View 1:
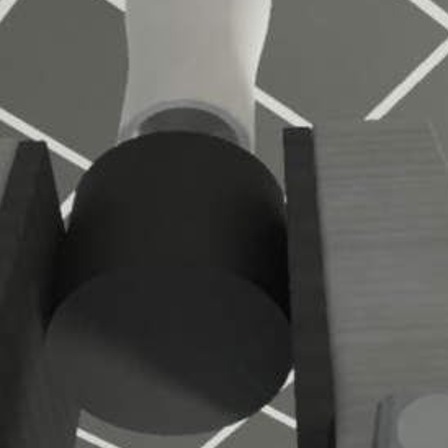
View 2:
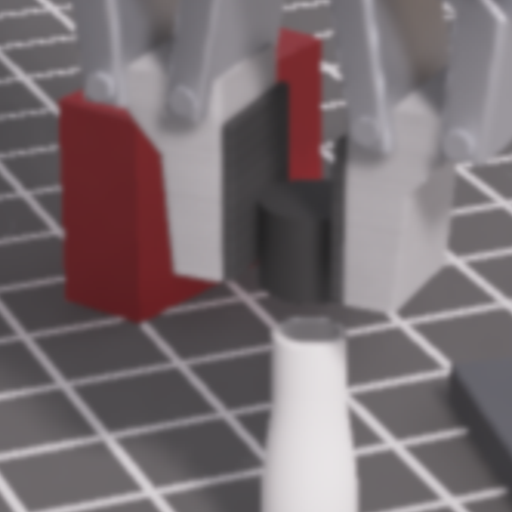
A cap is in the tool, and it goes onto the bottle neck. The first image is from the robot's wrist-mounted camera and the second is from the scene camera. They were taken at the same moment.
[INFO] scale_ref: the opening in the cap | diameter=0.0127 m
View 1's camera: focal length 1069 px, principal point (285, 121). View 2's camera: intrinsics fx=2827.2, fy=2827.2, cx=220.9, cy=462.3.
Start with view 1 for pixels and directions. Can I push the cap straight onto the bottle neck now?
Yes. It's lined up and straight, so push it straight on.
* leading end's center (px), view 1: (180, 216)
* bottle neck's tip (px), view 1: (185, 154)
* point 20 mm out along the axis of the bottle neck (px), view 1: (172, 315)
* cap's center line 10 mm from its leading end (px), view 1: (174, 302)
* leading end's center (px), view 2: (310, 283)
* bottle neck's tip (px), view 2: (309, 331)
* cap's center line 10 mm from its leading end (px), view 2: (311, 227)
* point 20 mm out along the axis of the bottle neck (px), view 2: (310, 221)
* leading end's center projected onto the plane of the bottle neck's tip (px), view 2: (310, 331)
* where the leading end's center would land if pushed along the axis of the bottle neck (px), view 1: (185, 152)
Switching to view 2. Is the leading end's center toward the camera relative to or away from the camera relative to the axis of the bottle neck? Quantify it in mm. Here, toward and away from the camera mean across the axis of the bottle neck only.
0 mm
